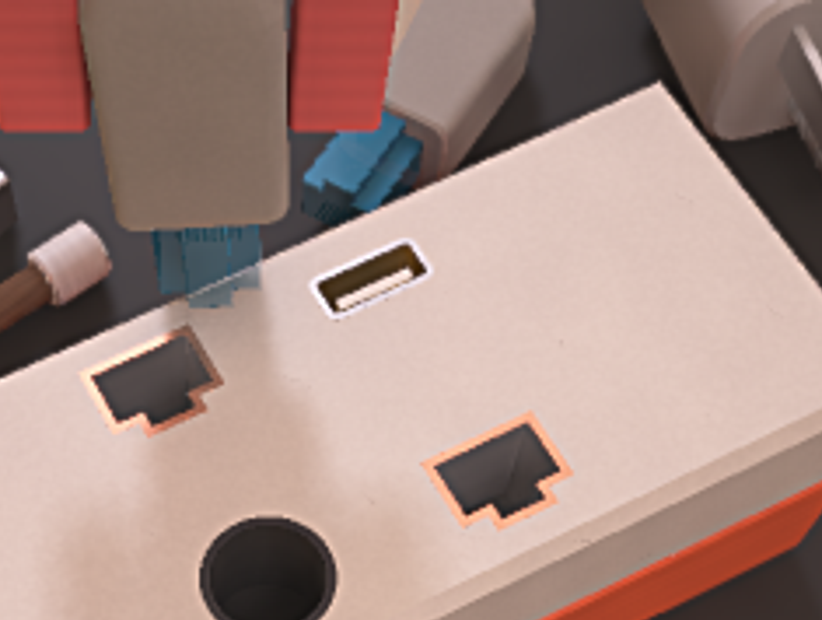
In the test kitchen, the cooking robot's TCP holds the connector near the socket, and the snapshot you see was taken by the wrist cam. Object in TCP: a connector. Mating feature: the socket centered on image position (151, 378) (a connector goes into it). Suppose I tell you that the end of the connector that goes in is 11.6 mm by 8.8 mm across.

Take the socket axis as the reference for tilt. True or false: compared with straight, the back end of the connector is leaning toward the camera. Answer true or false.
true
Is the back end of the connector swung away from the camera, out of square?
No
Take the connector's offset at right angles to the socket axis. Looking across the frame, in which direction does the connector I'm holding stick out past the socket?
To the right.
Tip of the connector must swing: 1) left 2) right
1
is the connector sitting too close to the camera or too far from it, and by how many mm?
too far from the camera, 13.0 mm
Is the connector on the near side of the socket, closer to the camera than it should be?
No
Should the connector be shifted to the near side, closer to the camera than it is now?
Yes
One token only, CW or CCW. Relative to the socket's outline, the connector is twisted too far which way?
CW
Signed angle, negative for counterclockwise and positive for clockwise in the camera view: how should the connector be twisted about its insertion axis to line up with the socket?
-27°
